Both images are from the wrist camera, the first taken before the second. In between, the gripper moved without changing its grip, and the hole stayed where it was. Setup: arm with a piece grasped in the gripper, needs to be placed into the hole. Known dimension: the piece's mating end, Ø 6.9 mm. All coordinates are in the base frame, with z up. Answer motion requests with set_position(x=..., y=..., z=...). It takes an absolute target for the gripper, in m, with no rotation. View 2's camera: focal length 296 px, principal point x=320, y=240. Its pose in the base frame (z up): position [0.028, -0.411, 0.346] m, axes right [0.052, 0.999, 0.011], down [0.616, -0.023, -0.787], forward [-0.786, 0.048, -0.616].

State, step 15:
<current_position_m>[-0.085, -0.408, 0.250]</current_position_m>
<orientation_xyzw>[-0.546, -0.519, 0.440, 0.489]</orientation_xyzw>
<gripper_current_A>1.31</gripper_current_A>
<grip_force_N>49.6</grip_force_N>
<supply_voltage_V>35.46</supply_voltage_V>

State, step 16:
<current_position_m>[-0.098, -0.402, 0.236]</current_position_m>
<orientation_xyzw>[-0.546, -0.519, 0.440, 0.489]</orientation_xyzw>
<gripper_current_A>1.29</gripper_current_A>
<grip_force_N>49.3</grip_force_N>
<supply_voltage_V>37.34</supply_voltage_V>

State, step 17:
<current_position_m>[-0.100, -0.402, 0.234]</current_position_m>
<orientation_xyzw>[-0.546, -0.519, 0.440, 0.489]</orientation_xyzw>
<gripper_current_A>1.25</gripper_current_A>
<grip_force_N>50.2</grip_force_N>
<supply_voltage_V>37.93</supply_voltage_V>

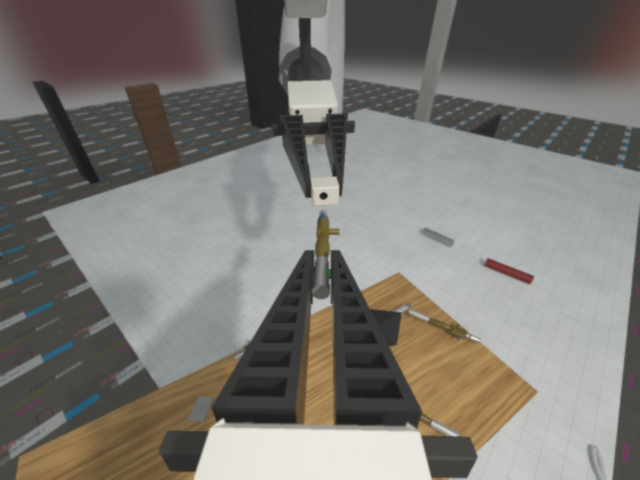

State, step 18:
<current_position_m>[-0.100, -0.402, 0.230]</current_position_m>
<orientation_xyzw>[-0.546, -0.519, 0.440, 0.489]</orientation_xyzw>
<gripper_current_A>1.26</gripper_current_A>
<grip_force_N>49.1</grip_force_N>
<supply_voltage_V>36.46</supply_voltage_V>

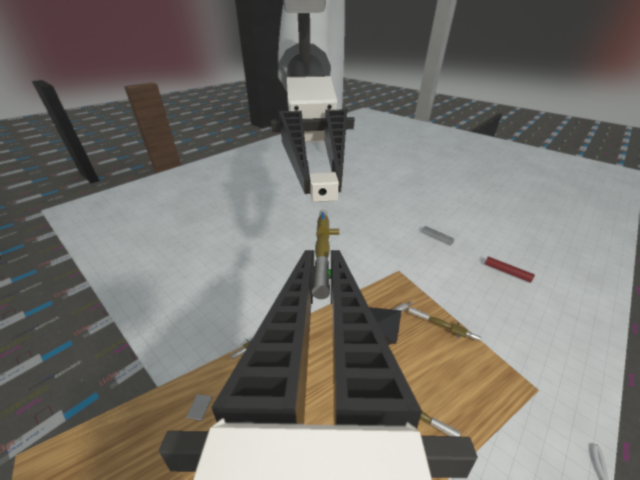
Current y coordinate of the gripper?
-0.402 m
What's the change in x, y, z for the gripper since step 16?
[-0.002, 0.000, -0.006]
